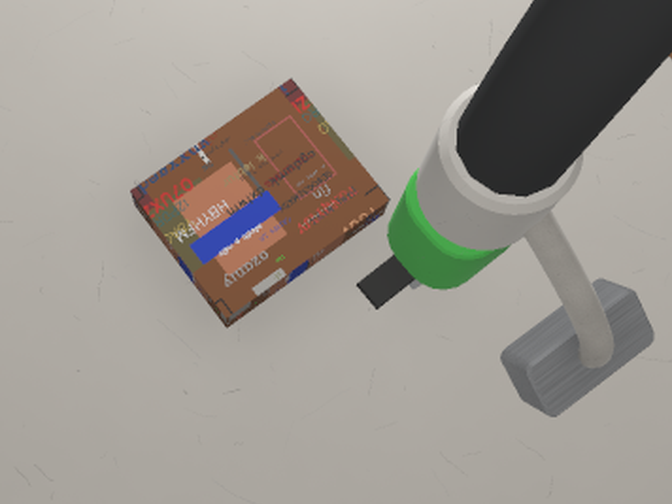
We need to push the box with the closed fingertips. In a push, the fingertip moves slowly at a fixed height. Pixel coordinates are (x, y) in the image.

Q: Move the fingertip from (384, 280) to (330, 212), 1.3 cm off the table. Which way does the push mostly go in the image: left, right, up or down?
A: up

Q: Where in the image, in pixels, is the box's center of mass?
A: (259, 202)

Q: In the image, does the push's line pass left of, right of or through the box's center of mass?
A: Right of it

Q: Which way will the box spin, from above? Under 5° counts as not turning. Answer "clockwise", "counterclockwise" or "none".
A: counterclockwise
